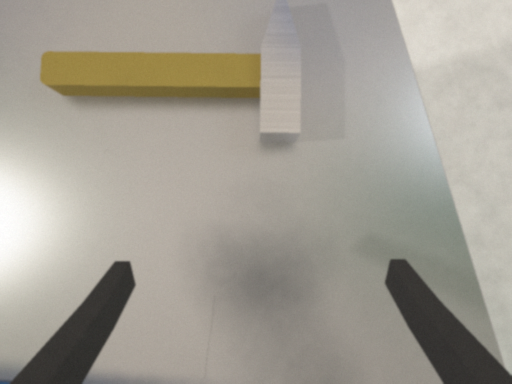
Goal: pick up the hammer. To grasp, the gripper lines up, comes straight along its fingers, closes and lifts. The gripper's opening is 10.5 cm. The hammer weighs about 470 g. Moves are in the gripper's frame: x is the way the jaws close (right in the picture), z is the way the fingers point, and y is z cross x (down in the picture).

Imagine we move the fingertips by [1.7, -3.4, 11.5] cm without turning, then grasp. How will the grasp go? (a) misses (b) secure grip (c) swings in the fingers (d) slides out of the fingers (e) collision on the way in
b
